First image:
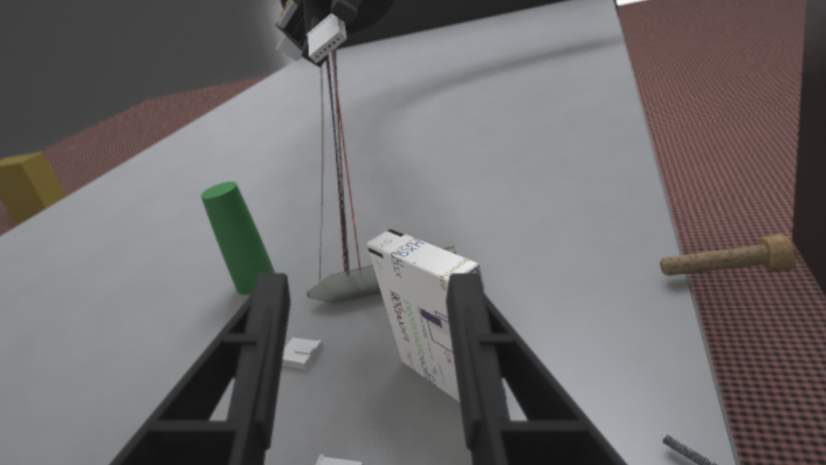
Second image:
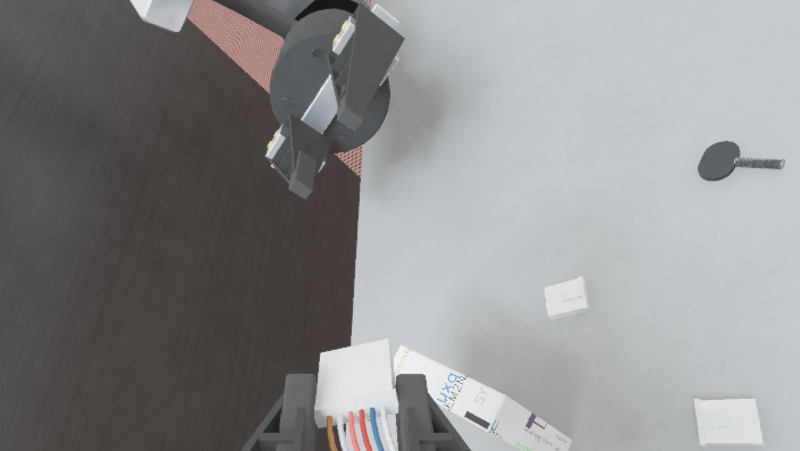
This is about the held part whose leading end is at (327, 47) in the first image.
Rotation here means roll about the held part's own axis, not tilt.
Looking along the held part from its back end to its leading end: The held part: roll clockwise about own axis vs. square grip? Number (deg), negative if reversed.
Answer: -15

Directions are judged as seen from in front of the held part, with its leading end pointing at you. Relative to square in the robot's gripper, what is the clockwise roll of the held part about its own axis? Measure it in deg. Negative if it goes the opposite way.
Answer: 15

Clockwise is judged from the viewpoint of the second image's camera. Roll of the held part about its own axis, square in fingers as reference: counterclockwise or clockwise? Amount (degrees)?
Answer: Counterclockwise, 15 degrees

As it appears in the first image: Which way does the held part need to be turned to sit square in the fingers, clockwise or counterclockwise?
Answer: Counterclockwise
